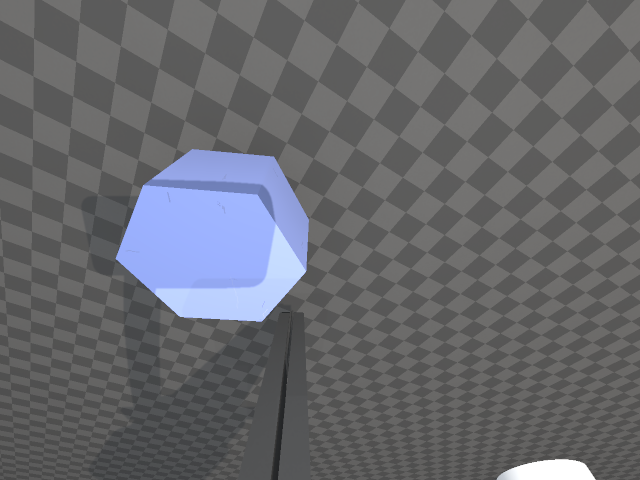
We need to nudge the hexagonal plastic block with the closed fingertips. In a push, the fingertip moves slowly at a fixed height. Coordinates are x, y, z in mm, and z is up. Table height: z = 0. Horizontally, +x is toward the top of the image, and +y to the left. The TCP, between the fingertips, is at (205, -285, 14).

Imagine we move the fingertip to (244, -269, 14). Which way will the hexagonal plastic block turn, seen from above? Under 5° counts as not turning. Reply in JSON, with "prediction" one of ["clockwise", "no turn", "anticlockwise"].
{"prediction": "no turn"}

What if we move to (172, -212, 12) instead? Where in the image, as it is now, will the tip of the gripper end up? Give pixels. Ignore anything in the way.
(164, 358)
